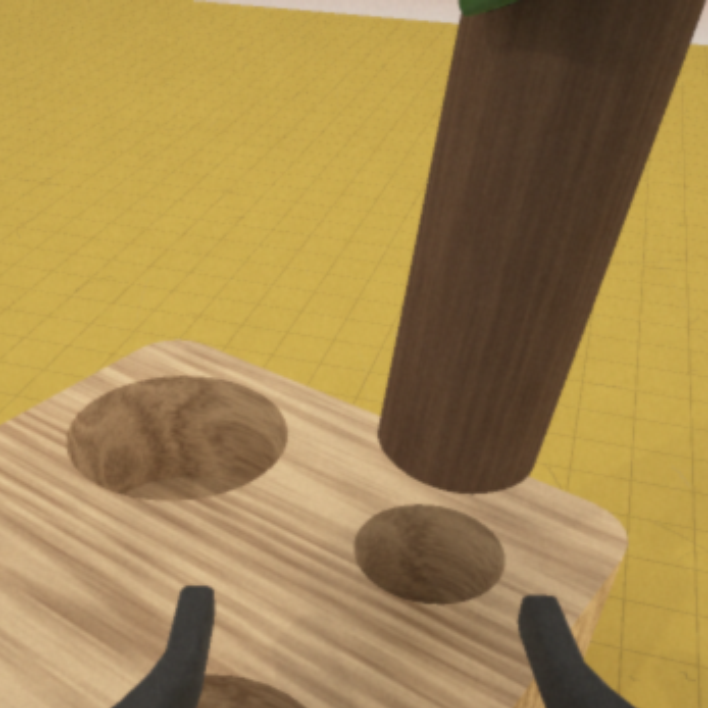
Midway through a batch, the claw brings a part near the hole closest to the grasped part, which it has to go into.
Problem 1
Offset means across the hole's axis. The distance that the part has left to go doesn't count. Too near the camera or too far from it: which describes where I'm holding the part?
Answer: Too far from it.

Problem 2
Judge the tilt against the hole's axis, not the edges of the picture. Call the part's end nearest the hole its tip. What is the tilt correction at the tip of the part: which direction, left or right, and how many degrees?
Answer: Right, 4.6°

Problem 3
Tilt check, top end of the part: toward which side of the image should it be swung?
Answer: Left

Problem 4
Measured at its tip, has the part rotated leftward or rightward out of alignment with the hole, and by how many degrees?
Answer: Leftward, 4.6°

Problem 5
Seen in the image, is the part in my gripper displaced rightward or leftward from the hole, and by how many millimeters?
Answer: Rightward, 1.4 mm

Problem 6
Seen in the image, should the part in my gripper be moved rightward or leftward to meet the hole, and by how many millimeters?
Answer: Leftward, 1.4 mm
